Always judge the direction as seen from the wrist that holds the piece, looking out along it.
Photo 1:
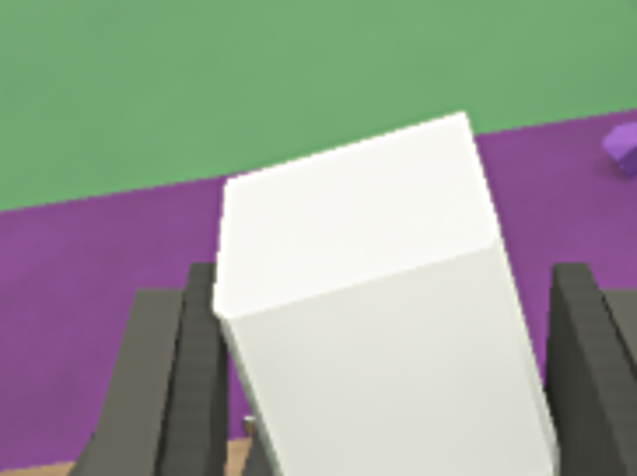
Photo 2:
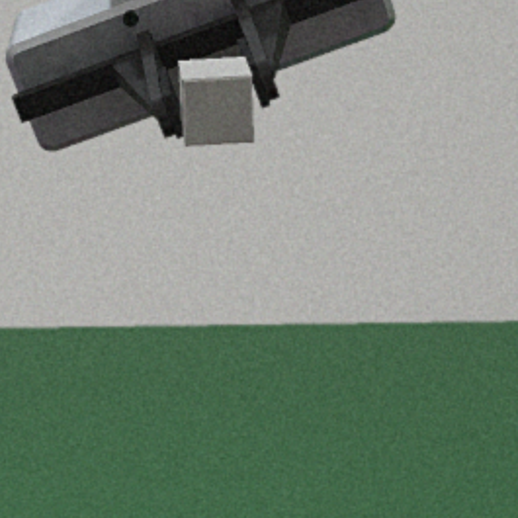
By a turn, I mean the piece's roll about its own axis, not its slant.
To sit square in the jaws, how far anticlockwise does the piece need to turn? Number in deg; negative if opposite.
-17
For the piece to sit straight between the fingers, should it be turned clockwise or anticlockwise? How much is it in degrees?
clockwise, 17 degrees
